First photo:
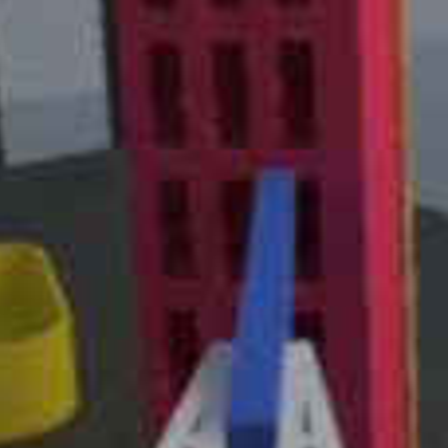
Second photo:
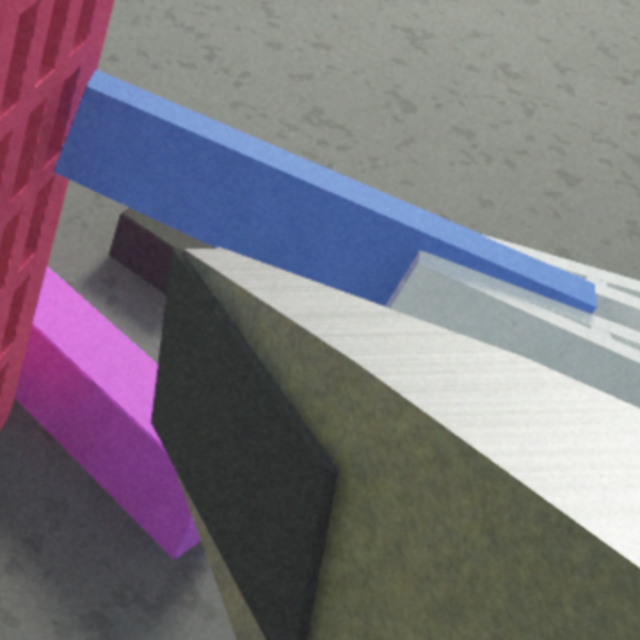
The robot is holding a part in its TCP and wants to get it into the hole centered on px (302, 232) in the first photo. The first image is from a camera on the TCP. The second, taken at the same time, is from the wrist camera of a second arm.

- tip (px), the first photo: (277, 220)
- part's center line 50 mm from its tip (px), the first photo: (266, 338)
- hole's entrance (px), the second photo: (62, 118)
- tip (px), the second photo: (73, 121)
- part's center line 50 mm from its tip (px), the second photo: (323, 233)
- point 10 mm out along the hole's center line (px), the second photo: (105, 139)
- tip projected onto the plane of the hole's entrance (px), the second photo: (55, 112)
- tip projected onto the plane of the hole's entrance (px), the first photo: (281, 214)
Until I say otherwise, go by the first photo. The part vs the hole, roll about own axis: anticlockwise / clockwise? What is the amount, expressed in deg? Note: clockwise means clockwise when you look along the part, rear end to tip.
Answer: clockwise, 3°
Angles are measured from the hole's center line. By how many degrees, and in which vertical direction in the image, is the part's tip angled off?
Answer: 5° up
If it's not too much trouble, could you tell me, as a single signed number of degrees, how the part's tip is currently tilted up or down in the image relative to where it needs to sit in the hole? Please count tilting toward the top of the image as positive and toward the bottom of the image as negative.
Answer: +5°
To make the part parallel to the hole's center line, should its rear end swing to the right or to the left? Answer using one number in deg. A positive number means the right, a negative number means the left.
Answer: -10
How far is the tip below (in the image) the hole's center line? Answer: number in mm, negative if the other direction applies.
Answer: -4
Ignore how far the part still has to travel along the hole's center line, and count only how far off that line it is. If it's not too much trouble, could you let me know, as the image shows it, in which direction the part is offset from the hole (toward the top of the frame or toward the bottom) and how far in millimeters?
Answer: Toward the top of the frame, 4 mm
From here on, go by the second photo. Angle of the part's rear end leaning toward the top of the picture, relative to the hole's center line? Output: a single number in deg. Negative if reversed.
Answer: 2
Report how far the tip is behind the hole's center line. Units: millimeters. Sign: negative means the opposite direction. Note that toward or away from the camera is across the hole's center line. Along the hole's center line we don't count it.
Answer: -6
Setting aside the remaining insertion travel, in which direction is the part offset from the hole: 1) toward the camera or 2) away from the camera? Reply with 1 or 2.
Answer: 1
